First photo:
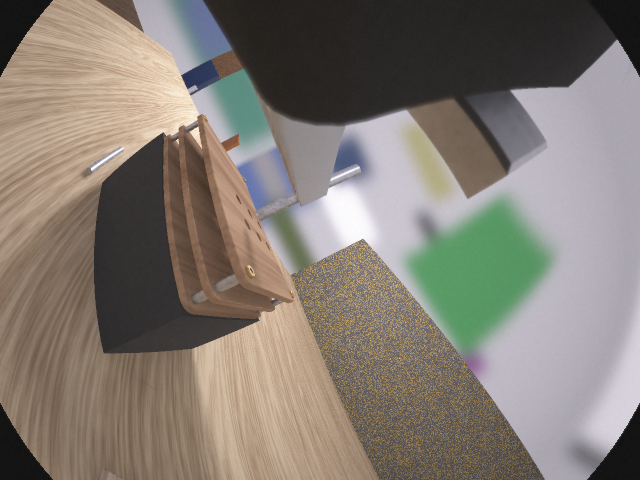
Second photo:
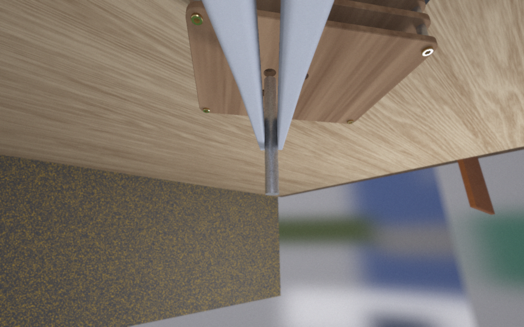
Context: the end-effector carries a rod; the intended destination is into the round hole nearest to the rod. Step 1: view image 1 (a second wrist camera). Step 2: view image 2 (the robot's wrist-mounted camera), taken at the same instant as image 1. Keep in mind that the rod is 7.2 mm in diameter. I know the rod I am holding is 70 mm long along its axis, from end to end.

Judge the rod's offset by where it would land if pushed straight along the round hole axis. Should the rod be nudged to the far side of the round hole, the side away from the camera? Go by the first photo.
Yes
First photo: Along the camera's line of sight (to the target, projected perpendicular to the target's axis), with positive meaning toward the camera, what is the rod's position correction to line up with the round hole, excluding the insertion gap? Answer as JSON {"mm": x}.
{"mm": -4}
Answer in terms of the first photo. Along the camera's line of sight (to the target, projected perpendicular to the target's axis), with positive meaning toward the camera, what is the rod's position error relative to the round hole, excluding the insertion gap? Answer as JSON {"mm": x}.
{"mm": 4}
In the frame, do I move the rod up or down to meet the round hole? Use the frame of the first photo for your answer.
down
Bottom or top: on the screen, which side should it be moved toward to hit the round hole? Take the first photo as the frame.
bottom
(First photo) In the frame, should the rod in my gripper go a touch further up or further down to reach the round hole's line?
down
